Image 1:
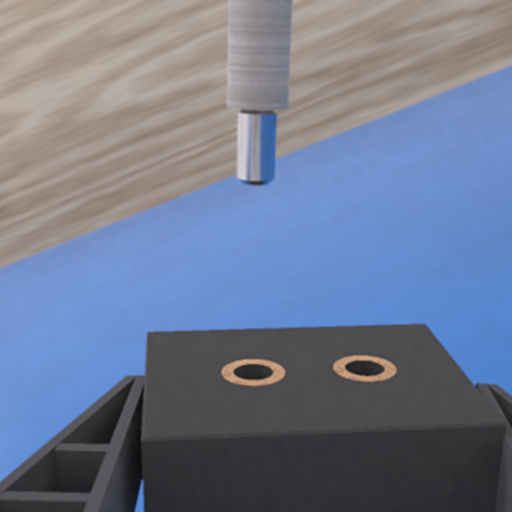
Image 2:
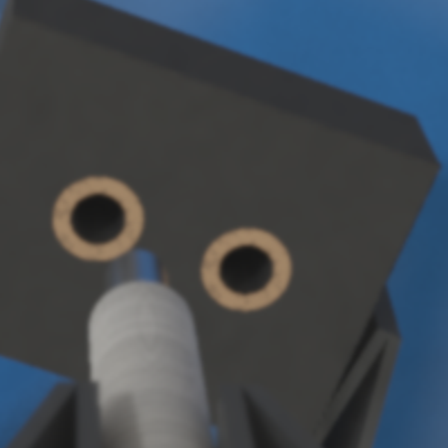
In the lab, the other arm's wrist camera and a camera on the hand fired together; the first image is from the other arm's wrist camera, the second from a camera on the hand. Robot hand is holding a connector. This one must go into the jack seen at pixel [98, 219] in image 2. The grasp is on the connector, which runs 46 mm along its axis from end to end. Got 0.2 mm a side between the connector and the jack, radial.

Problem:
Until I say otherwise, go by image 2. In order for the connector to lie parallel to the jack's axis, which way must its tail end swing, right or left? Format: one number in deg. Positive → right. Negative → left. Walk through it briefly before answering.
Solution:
Tip at [135, 274]
20 mm back along its center line: [147, 379]
If it were straight, that would be at [141, 380]
The difference has a component of 5.3 px right
At about 12.65 px/mm, that's 5.3 / 12.65 = 0.4 mm
Its tail end leans asin(0.4 / 20) = 1° that way, so its tip points left
=> -1
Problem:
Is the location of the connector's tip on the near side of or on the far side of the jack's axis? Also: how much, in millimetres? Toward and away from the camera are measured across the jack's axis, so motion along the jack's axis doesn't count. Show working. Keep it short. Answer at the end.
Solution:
Image 2: tip at [135, 274], jack at [98, 219]
Image 1: tip at [255, 182], jack at [253, 372]
Let g be the gap along the axis, d the offset away from image 2's camera, and s the offset to the right in image 2
s ≈ 3.4 mm
In image 2 it looks 5.0 mm out along the axis: 0.39 g + 0.92 d - 0.02 s = 5.0
In image 1 it looks 27.4 mm out along the axis: 0.91 g - 0.36 d + 0.2 s = 27.4
Solving: g = 27.0 mm, d = -5.9 mm
=> near side, 5.9 mm
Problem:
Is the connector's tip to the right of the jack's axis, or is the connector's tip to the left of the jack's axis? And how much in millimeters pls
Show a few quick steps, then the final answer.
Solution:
Tip at [135, 274], jack at [98, 219]
Gap along the axis ≈ 27.0 mm
Pushed straight in, it lands at [128, 164]
Its miss has a component of 32.3 px right
Scale that way ≈ 9.63 px/mm
Offset = 32.3 / 9.63 = 3.4 mm
=> right, 3.4 mm
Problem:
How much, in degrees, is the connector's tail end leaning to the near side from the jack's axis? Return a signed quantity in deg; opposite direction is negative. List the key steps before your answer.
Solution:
If it were straight, the connector would be seen about 25° from end-on
It's seen about 25° from end-on
Its tail end leans 25 - 25 = 0°
=> 0
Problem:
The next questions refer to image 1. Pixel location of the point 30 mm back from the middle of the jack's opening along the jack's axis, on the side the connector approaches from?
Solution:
[255, 171]
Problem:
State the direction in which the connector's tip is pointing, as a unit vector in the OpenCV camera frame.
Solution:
[-0.03, 0.96, 0.29]
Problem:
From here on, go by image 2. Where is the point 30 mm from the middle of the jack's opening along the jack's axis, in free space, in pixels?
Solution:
[100, 350]
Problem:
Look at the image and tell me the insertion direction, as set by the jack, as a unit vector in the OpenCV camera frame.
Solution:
[-0.01, -0.36, 0.93]
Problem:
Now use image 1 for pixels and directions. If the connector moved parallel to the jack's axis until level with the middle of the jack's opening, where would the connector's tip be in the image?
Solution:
[254, 353]
